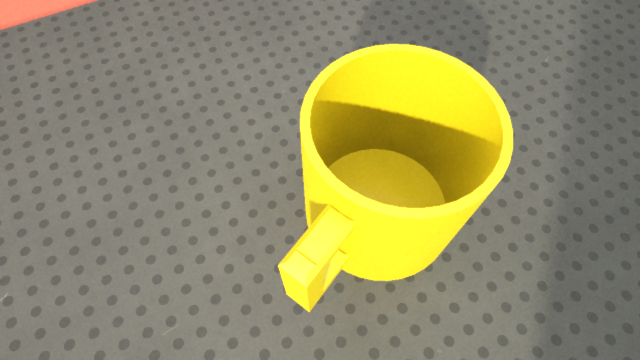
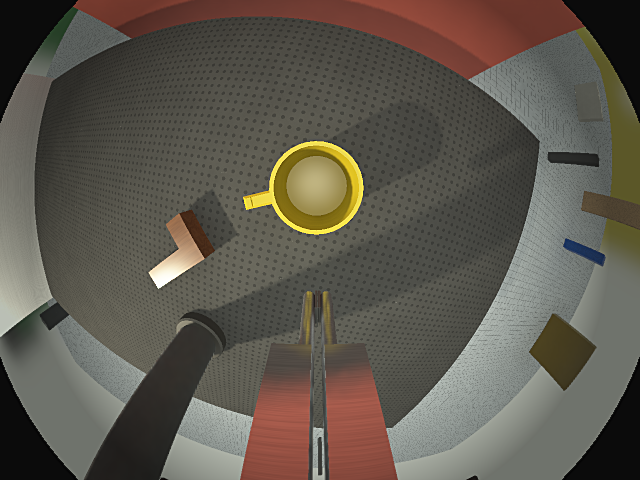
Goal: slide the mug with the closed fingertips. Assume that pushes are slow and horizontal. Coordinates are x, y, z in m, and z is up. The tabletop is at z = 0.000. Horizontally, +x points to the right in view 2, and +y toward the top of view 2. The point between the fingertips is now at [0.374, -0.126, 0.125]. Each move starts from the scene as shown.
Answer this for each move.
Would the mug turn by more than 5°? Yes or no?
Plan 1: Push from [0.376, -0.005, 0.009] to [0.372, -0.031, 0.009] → No
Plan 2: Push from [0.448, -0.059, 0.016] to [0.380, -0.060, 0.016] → No
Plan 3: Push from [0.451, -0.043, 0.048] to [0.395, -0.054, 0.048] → No
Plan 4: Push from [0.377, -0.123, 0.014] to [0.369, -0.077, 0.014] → No
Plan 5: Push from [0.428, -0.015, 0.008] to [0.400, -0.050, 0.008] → Yes
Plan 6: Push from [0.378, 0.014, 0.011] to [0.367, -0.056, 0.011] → No
